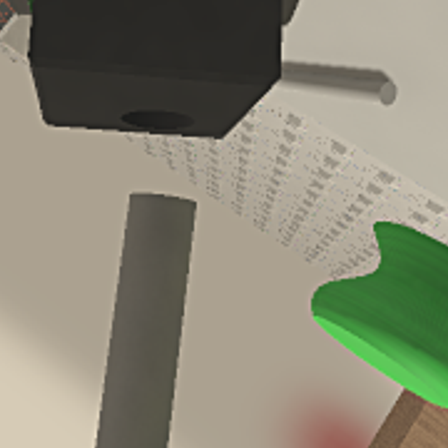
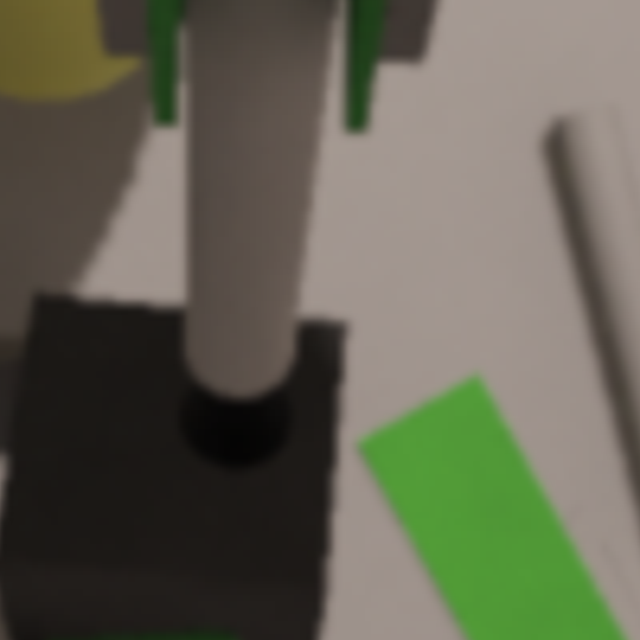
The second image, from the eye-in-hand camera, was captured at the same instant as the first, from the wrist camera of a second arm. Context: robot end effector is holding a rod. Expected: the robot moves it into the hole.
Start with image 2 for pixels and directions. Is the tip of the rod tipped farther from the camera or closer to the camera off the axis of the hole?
farther
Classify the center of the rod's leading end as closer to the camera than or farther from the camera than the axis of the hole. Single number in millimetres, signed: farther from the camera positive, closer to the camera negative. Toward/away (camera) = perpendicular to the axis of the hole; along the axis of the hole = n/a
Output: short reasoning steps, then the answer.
Image 2: tip at (239, 346), hole at (236, 417)
Image 1: tip at (163, 198), hole at (157, 120)
Let g be the gap along the axis, d the offset away from image 2's camera, and s the offset to the right in image 2
s ≈ 0.1 mm
In image 2 it looks 6.2 mm out along the axis: 0.44 g + 0.9 d = 6.2
In image 1 it looks 10.8 mm out along the axis: 0.97 g + 0.01 d + 0.24 s = 10.8
Solving: g = 11.1 mm, d = 1.5 mm
=> 1.5
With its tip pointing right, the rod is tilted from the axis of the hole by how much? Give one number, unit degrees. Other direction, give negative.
-1
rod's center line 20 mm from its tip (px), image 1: (144, 347)
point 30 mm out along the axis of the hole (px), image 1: (145, 338)
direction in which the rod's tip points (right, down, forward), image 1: [0.13, -0.97, 0.19]
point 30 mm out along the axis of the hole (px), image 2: (241, 244)
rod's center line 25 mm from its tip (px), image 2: (248, 205)
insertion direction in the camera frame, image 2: [-0.02, 0.46, 0.89]
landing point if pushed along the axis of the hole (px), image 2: (237, 404)
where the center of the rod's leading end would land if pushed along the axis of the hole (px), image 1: (167, 121)
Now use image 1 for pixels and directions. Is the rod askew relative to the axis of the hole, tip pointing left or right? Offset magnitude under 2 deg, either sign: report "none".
right
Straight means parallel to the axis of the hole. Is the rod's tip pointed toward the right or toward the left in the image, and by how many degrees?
Toward the right, 4°
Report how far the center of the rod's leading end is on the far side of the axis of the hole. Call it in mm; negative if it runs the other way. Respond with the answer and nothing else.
0.1
